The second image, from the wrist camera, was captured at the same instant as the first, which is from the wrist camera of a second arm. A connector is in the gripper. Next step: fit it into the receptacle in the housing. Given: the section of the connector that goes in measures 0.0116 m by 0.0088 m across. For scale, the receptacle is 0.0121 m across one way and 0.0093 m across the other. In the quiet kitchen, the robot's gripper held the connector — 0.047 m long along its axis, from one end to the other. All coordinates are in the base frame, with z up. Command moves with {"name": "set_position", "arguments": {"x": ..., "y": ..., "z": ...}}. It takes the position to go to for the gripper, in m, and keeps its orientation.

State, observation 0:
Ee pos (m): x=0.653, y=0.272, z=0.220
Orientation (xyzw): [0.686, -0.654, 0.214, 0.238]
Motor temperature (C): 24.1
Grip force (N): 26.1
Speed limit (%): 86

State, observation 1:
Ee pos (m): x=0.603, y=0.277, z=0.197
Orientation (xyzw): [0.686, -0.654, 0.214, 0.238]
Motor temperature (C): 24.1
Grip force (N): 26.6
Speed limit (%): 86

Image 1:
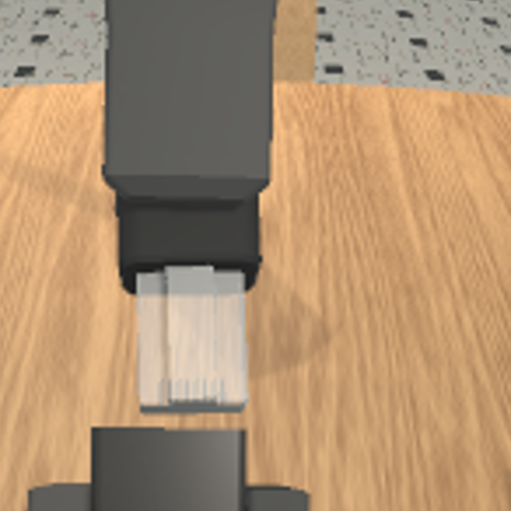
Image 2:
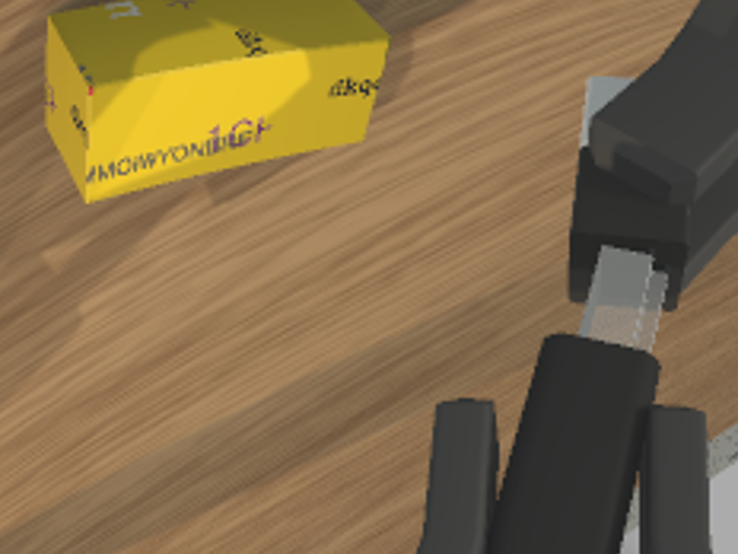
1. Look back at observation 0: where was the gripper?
x=0.653, y=0.272, z=0.220
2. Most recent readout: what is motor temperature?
24.1 C
